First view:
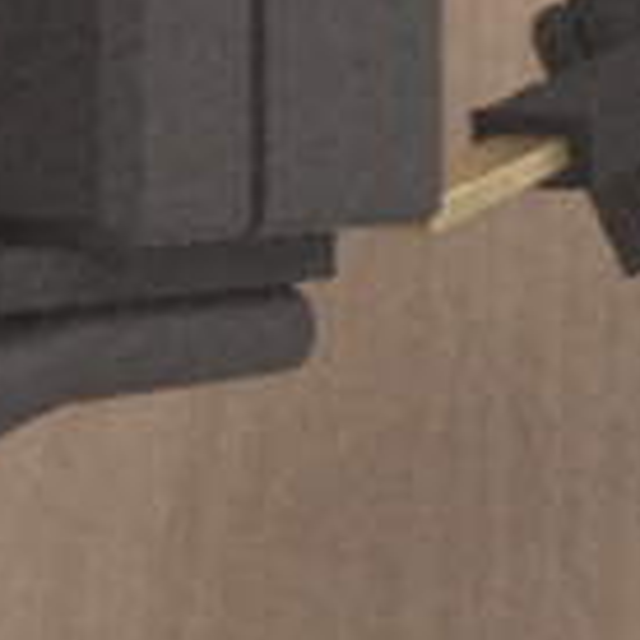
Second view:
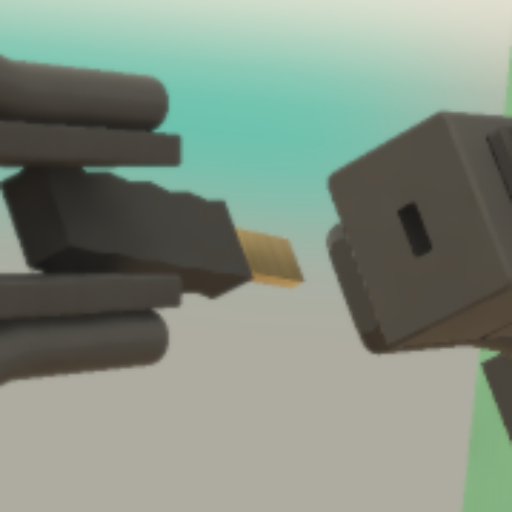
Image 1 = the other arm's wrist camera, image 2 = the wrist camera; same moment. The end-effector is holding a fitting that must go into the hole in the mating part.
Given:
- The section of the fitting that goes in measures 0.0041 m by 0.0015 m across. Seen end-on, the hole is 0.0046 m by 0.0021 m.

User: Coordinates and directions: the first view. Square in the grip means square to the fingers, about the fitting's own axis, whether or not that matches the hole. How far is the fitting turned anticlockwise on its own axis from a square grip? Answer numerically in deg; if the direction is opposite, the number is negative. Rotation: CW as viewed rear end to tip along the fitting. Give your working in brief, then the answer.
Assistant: Across its tip, its midline runs from (393, 201) to (396, 232)
Square in the fingers, that would run from (387, 202) to (401, 231)
So it's rolled about 25° anticlockwise
So: 25

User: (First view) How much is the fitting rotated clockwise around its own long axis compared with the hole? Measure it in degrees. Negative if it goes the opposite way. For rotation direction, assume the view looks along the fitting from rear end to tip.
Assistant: -1

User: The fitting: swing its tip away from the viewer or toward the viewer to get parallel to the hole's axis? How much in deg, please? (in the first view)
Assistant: 1° toward

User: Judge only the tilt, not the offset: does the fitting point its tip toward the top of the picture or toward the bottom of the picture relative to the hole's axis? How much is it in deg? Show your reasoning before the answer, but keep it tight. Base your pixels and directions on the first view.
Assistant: Tip at (394, 217)
20 mm back along its center line: (592, 121)
If it were straight, that would be at (591, 201)
The difference has a component of 80.3 px toward the top of the picture
At about 19.23 px/mm, that's 80.3 / 19.23 = 4.2 mm
Its rear end leans asin(4.2 / 20) = 12° that way, so its tip points toward the bottom of the picture
So: 12° down

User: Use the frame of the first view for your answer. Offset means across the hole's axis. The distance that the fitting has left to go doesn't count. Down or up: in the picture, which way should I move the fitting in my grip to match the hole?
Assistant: up
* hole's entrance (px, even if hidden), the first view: (285, 60)
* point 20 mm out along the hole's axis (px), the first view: (502, 60)
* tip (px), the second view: (289, 263)
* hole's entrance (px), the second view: (415, 229)
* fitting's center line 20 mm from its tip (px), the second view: (179, 242)
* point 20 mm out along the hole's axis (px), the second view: (279, 230)
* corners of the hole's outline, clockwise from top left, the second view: (396, 210), (414, 200), (433, 249), (415, 259)
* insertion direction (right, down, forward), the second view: [0.59, -0.02, 0.80]
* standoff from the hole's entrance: 9.1 mm
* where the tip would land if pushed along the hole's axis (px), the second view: (349, 261)
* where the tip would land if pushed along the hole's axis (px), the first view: (289, 225)

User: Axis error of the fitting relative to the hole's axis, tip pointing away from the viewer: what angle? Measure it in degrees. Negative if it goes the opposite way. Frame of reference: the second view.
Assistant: 11

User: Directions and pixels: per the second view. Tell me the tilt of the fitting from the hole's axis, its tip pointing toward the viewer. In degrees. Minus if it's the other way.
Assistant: -11

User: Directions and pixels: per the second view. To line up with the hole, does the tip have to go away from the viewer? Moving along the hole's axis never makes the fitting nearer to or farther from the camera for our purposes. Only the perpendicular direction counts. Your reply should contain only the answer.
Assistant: no

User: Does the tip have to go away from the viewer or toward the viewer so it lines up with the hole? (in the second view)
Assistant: toward
